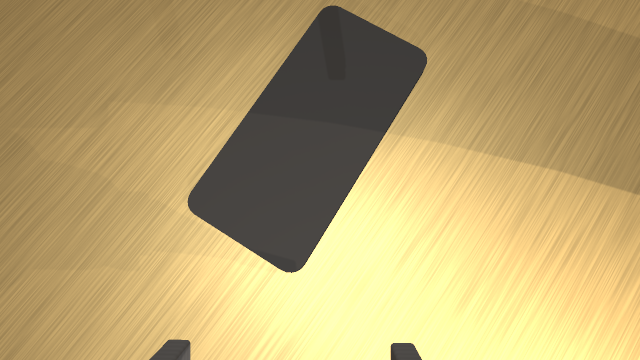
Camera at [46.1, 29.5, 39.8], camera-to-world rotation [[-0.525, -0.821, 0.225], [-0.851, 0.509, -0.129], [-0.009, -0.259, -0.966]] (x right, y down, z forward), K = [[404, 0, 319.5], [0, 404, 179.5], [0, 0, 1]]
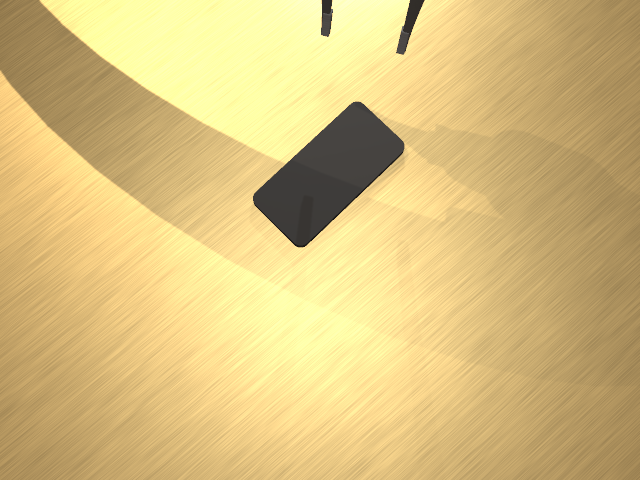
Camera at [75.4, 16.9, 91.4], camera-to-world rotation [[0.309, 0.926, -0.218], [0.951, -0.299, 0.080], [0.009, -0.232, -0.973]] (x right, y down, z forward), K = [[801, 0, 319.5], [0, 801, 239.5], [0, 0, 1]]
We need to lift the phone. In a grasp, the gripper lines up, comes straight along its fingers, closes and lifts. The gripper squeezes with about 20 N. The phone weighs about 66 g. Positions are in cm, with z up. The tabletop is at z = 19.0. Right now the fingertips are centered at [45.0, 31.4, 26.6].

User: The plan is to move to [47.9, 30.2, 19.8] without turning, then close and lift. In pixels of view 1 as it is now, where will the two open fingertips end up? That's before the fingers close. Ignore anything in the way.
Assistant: [229, 263] and [354, 264]

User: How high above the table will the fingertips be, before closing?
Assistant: 0.8 cm

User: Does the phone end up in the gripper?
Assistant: No

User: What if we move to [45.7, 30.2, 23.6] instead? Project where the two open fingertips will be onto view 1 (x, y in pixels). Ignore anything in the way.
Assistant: [233, 305] and [391, 308]

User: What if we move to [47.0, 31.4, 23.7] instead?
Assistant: [190, 292] and [348, 294]

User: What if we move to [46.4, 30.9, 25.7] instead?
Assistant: [192, 301] and [373, 304]
